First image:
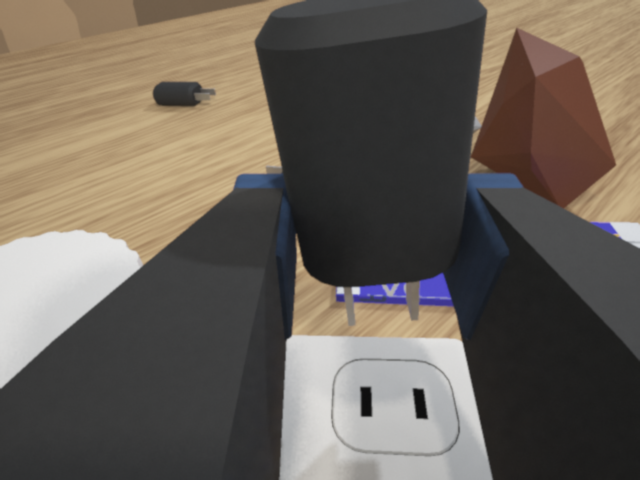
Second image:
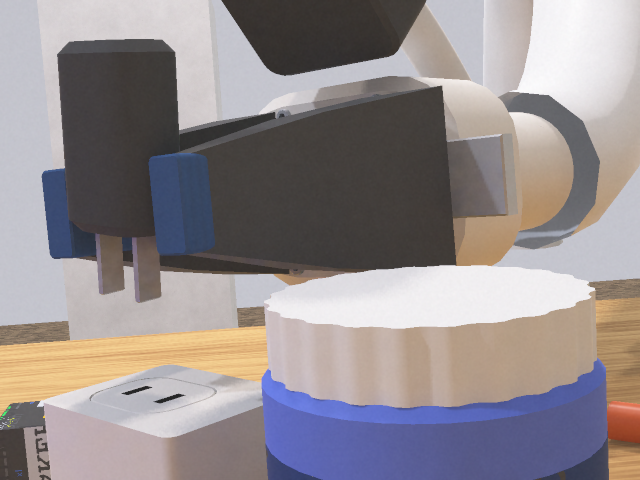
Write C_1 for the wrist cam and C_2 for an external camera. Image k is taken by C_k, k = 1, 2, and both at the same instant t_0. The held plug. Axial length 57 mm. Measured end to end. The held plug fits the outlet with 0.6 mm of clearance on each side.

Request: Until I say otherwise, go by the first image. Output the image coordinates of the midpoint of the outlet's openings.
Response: (392, 402)
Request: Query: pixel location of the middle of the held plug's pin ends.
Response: (381, 312)
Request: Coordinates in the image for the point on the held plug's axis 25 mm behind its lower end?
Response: (376, 215)
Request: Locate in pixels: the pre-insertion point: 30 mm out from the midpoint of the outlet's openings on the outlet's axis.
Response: (402, 323)
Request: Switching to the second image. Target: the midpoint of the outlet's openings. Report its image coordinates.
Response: (153, 394)
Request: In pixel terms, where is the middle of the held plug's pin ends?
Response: (130, 296)
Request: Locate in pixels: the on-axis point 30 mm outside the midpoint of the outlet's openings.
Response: (142, 270)
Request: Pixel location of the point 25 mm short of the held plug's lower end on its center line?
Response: (123, 187)
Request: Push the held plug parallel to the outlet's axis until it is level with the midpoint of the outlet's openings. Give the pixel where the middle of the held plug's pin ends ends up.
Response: (139, 403)
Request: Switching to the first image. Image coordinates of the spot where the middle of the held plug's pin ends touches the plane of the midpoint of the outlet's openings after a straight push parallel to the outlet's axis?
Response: (377, 377)
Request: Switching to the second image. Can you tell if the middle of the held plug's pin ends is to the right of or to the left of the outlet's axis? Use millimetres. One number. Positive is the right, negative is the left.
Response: -3.3
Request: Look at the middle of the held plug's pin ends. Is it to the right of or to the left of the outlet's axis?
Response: Left
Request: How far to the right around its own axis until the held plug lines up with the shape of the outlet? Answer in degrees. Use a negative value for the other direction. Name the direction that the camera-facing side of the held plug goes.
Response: -3.9
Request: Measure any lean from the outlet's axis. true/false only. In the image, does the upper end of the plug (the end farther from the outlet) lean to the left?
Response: false
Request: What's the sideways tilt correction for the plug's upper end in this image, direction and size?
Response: Left, 1.8°
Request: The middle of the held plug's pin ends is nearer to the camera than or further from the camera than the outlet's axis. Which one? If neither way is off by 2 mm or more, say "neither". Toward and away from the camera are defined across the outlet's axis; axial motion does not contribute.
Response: Nearer
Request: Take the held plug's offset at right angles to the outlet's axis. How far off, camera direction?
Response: 6.5 mm too close to the camera.
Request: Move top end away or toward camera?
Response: away
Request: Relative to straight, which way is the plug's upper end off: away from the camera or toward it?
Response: Its upper end is off toward the camera.
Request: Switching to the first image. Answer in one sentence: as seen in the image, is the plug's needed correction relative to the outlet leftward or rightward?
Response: Its needed correction is rightward.
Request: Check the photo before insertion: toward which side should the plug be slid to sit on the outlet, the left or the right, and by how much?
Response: The right, 4.3 mm
